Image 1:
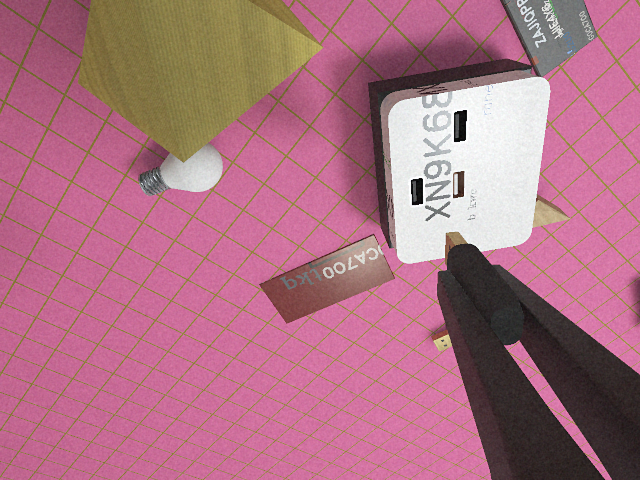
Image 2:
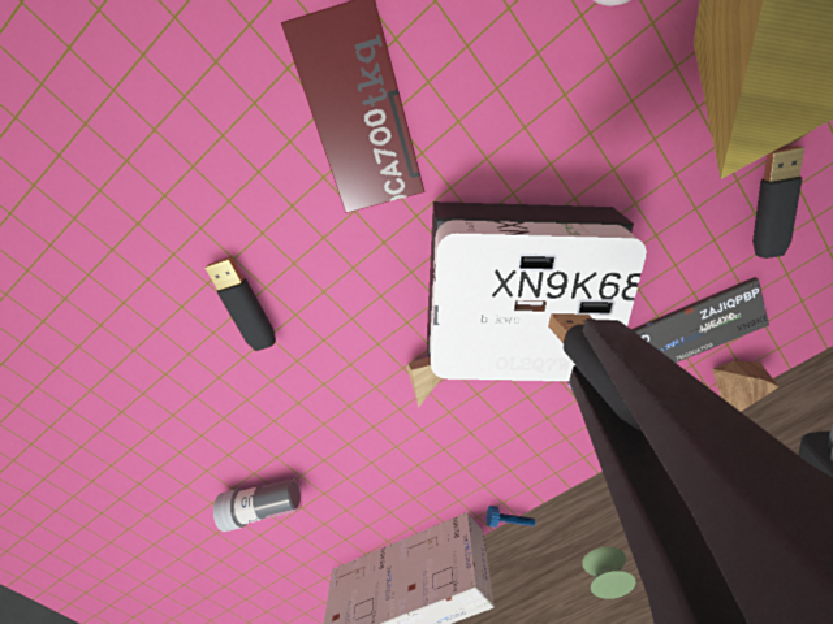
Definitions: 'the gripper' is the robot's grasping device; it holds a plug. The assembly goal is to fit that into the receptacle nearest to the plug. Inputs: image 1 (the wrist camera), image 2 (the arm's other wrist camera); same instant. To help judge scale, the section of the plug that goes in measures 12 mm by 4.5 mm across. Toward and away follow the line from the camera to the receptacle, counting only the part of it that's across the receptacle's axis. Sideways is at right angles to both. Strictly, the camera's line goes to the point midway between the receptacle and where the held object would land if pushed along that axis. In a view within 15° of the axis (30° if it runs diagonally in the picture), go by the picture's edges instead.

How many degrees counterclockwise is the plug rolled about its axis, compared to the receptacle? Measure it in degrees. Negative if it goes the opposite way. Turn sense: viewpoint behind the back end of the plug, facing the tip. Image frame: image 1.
-3
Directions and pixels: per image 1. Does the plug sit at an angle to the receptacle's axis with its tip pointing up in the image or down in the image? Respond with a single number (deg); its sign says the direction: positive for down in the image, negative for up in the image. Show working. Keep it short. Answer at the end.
Tip at (451, 247)
30 mm back along its center line: (482, 292)
If it were straight, that would be at (488, 303)
The difference has a component of 11.4 px up in the image
At about 2.9 px/mm, that's 11.4 / 2.9 = 3.9 mm
Its back end leans asin(3.9 / 30) = 7° that way, so its tip points down in the image
Answer: 7
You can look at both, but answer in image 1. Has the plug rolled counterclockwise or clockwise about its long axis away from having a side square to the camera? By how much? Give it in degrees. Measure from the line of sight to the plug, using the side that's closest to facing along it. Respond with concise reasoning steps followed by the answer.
Across its tip, its midline runs from (444, 248) to (458, 247)
Square to the camera, that would run from (445, 251) to (457, 244)
So it's rolled about 31° clockwise
Answer: clockwise, 31°
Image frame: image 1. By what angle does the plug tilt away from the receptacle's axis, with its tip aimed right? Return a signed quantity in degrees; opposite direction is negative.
5
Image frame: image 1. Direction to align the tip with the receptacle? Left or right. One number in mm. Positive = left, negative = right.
-0.3
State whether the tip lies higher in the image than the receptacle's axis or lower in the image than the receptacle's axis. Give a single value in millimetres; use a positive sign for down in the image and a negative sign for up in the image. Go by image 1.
1.0
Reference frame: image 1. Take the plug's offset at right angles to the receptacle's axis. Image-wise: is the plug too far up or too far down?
Too far down
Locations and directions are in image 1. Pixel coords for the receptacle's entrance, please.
(417, 191)
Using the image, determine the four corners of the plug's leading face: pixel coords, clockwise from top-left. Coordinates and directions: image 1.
(445, 232), (458, 231), (457, 262), (444, 263)
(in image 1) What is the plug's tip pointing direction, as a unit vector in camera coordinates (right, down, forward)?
[0.00, -0.40, 0.92]
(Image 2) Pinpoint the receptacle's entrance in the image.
(537, 262)
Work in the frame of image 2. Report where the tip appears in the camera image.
(567, 320)
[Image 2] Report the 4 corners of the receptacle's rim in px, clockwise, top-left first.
(520, 255), (555, 256), (552, 269), (519, 268)
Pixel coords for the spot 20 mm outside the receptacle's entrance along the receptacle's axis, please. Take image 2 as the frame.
(550, 285)
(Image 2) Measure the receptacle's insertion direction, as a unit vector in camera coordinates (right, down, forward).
[-0.01, -0.46, 0.89]
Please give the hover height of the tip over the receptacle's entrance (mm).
44.3 mm
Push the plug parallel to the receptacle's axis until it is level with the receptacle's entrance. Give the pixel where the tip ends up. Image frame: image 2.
(534, 261)
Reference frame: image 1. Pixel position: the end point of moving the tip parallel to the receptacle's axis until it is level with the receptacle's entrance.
(416, 194)
